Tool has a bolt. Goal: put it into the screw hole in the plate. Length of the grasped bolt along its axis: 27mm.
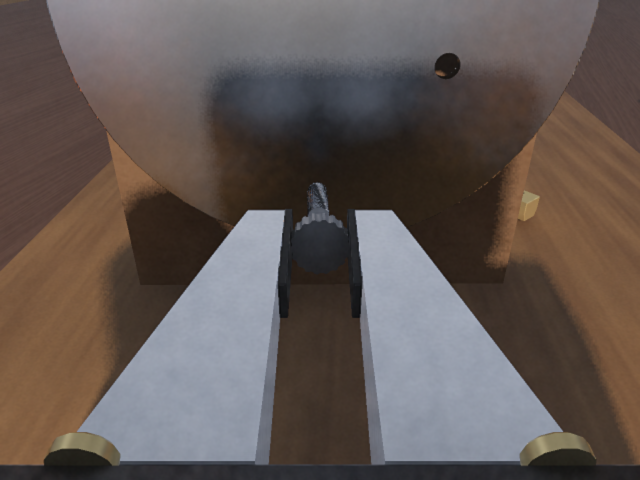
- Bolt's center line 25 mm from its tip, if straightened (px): [317, 259]
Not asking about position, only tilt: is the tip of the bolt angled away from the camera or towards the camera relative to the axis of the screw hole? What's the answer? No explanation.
Away
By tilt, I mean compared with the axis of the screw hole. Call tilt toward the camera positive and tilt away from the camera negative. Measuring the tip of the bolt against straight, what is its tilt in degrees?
-6°
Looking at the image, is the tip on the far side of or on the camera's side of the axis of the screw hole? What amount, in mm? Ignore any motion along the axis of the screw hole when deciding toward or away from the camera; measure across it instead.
Far side, 12.3 mm
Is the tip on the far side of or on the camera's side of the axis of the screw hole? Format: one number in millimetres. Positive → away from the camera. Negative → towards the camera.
12.3
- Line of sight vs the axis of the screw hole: 19 degrees
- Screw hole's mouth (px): [447, 66]
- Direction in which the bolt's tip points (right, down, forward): [-0.02, -0.42, 0.91]
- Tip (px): [317, 191]
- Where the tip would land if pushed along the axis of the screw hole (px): [316, 170]
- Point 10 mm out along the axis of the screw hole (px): [459, 79]
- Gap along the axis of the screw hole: 10.2 mm
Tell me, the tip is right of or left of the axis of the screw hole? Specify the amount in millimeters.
Left, 32.0 mm
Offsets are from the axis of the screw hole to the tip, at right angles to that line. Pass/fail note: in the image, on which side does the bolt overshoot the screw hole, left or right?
Left
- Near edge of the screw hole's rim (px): [444, 53]
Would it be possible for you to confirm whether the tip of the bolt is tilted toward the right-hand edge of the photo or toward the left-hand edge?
It is tilted toward the left-hand edge.
